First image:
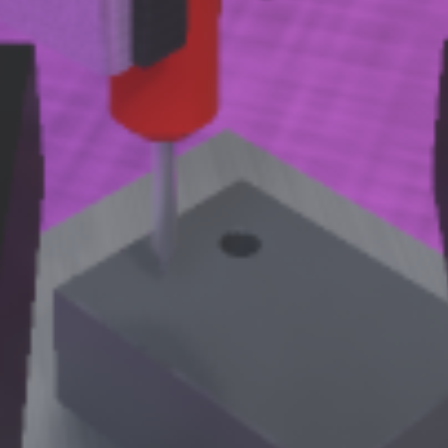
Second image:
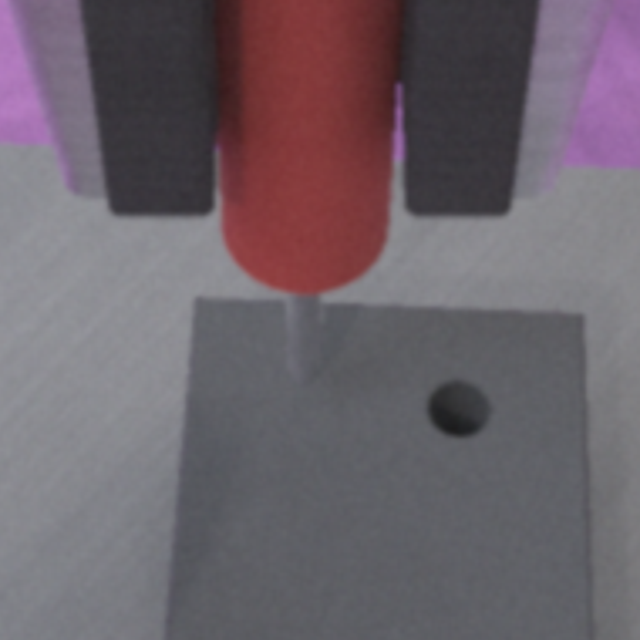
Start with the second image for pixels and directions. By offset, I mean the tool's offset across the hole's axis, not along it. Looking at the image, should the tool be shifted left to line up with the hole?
No
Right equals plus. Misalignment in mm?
-10.3 mm
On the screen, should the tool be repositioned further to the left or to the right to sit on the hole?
It should be repositioned further to the right.
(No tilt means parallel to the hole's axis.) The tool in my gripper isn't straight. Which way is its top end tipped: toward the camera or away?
Away from the camera.
